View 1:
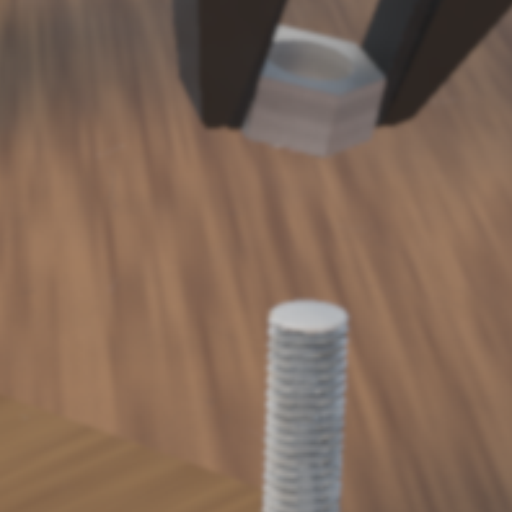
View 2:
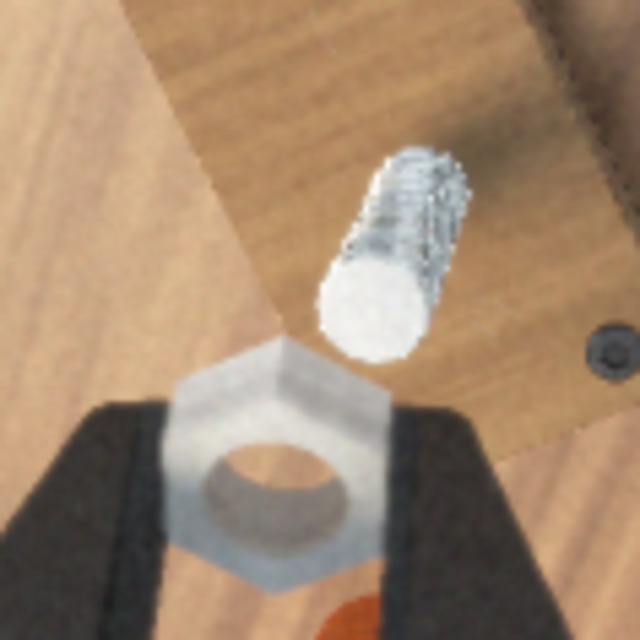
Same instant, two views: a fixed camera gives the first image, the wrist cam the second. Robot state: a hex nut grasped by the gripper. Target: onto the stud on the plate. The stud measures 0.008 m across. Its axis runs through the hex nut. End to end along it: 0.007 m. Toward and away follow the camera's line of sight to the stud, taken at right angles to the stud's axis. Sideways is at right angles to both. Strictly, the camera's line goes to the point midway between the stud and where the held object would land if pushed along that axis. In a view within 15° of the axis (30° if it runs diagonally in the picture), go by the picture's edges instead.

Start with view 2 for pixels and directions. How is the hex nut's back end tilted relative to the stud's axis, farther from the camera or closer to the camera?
Farther

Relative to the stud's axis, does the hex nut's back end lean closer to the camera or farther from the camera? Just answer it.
Farther

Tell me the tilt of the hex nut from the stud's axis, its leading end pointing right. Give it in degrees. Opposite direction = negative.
-8.9

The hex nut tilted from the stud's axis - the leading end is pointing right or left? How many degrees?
Left, 8.9 deg

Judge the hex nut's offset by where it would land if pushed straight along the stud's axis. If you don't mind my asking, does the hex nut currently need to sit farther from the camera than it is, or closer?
closer

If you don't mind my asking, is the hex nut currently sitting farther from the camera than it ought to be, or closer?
farther
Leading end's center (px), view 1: [295, 123]
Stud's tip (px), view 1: [308, 313]
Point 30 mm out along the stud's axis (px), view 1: [320, 16]
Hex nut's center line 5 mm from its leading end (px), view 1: [305, 76]
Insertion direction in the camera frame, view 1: [-0.05, 0.95, 0.29]
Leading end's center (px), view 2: [284, 433]
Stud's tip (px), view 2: [372, 311]
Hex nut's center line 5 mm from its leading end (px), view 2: [277, 482]
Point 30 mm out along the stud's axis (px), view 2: [299, 492]
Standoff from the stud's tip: 19.9 mm
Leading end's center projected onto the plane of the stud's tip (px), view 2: [335, 320]
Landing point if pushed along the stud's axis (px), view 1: [288, 319]
